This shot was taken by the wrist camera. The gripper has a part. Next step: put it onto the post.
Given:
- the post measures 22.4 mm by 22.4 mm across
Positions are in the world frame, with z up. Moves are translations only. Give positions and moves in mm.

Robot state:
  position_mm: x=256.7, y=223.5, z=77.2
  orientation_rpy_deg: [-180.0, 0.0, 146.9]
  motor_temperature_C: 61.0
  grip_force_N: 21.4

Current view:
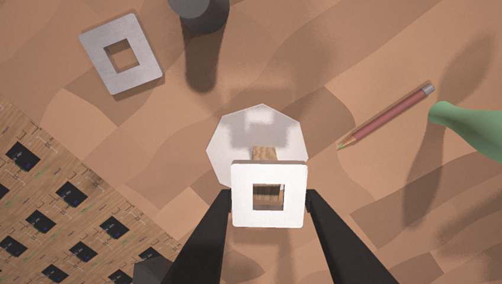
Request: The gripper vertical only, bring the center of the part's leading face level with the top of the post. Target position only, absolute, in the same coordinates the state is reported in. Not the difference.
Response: x=256.7, y=223.5, z=64.6
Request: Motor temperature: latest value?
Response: 61.0 C
